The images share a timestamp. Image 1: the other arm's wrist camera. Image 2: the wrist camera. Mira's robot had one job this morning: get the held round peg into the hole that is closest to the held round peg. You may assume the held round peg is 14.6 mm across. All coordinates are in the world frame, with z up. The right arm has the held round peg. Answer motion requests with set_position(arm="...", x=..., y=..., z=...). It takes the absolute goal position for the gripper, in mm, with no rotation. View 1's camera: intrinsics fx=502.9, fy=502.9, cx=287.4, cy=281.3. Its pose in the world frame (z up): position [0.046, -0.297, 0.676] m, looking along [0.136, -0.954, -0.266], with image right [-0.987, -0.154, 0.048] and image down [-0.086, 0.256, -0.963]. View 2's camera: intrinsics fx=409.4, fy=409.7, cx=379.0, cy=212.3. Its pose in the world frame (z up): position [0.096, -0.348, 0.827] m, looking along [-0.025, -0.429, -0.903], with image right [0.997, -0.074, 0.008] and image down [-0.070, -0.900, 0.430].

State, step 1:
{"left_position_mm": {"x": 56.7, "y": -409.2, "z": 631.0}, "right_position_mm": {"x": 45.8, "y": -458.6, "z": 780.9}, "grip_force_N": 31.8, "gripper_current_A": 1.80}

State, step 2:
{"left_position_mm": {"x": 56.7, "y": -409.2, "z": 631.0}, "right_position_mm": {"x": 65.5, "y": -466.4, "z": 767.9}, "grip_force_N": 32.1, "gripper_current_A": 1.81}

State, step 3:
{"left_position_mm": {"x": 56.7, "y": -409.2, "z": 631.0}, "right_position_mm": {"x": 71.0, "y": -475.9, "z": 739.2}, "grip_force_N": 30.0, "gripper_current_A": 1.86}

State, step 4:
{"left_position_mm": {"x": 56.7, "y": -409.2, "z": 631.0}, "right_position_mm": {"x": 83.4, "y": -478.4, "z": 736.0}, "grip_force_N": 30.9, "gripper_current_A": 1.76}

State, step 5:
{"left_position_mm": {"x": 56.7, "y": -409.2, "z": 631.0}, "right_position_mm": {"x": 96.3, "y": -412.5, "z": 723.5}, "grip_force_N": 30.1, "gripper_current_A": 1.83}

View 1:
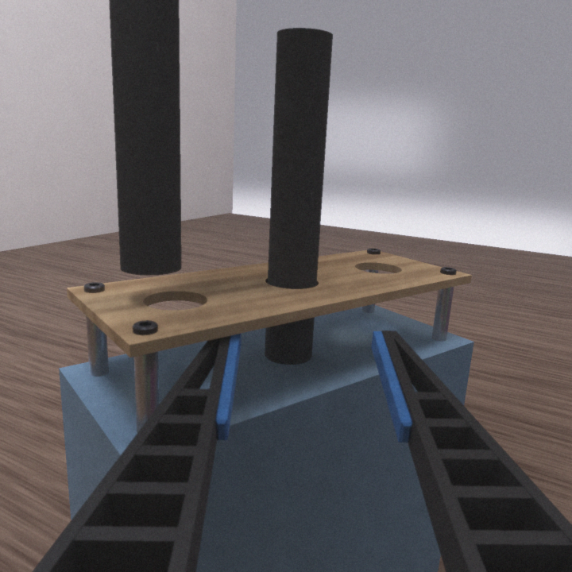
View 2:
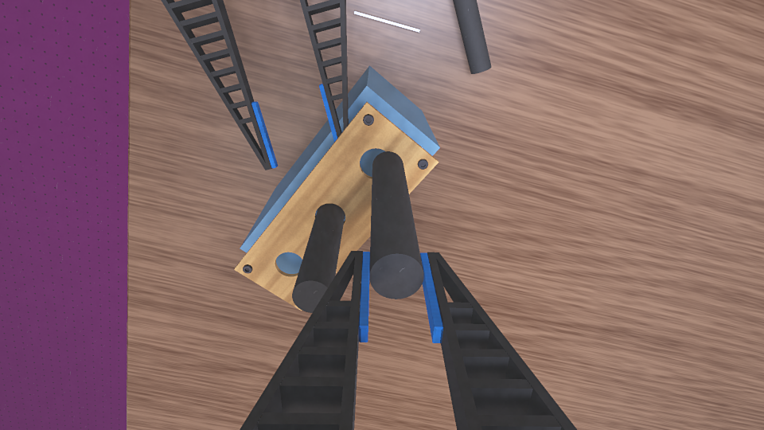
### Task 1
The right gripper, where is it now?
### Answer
{"x": 96.3, "y": -412.5, "z": 723.5}

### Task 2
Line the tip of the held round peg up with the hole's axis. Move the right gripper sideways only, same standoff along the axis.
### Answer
set_position(arm="right", x=90.5, y=-413.7, z=723.5)

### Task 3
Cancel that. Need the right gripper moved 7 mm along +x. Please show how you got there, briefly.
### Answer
Now at {"x": 96.3, "y": -412.5, "z": 723.5}
Move by {"x": 7.0, "y": 0.0, "z": 0.0}
x: 96.3 + 7.0 = 103.3
y: -412.5 + 0.0 = -412.5
z: 723.5 + 0.0 = 723.5
So: set_position(arm="right", x=103.3, y=-412.5, z=723.5)

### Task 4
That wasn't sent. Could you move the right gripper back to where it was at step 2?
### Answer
set_position(arm="right", x=65.5, y=-466.4, z=767.9)

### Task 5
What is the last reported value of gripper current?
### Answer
1.83 A
